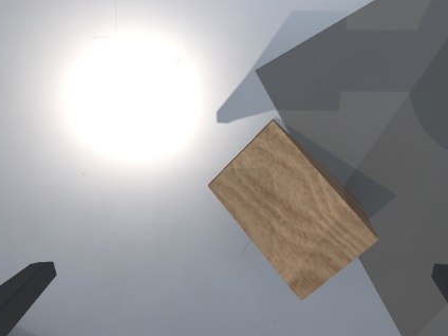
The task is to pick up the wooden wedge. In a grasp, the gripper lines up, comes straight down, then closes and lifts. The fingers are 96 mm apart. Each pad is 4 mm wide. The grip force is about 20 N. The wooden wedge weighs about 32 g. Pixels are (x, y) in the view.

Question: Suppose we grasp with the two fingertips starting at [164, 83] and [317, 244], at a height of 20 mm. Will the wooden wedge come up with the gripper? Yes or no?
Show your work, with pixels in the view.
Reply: Way in: a finger hits the wooden wedge at [328, 261].
Answer: No
